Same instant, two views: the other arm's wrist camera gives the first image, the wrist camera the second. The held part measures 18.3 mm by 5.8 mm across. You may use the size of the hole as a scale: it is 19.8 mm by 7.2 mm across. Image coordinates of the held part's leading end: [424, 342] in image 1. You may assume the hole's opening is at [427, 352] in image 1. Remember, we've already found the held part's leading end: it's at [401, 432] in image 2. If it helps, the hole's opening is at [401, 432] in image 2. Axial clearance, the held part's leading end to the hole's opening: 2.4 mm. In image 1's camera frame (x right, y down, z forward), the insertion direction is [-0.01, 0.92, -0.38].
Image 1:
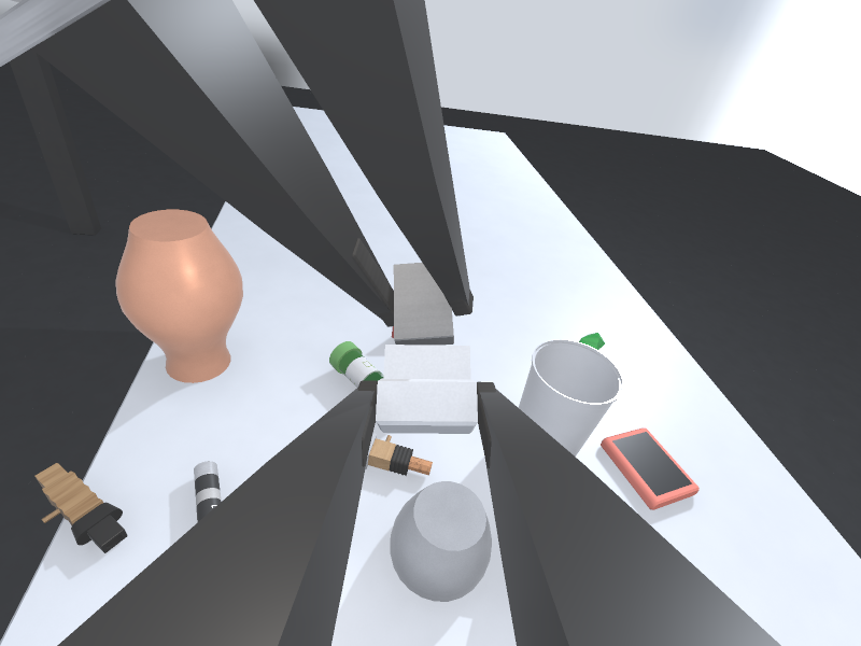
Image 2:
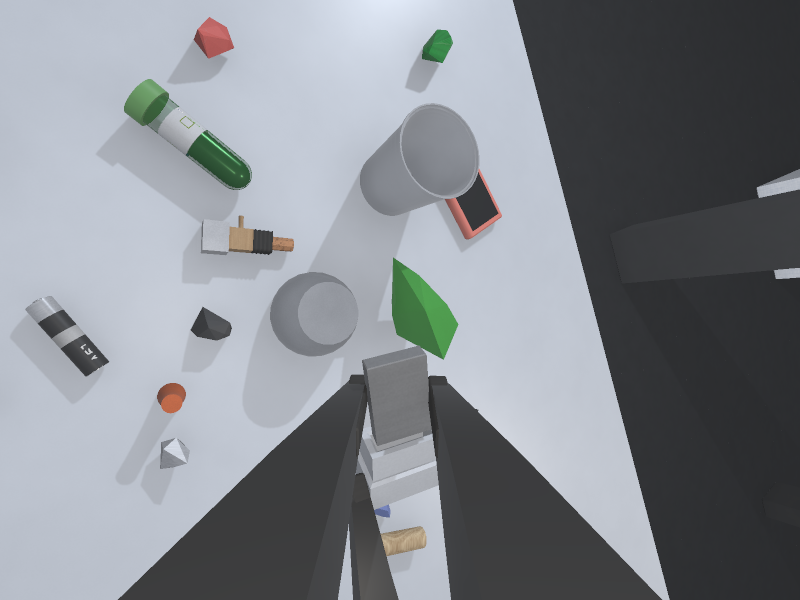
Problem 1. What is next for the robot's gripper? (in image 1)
Swing the held part's tail end 3° to the right and 7° toward the viewer, pivoting on its tip. Roll it 4° anticlockwise, as seen from its tail end. Move the held part 0.9 mm to the right and 2.1 mm away from the viewer. Then push it straight in.

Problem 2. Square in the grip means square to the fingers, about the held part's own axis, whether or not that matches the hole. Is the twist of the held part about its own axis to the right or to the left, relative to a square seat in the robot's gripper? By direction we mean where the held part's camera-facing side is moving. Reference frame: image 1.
Right

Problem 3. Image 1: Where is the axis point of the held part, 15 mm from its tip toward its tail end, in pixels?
[422, 301]

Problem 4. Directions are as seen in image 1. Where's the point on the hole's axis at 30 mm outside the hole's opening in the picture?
[428, 267]

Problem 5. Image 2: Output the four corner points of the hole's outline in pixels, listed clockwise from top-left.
[370, 433], [423, 416], [433, 431], [377, 449]

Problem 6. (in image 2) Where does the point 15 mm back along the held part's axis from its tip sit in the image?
[398, 395]

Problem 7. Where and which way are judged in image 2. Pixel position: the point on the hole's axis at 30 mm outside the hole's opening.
[403, 360]

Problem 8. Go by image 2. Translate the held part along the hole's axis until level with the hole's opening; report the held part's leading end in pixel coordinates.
[401, 437]

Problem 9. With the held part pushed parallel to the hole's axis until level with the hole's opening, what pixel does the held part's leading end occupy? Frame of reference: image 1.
[424, 349]

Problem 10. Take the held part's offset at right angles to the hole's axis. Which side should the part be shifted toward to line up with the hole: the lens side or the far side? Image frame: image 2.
the far side

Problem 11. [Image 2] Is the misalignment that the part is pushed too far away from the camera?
No
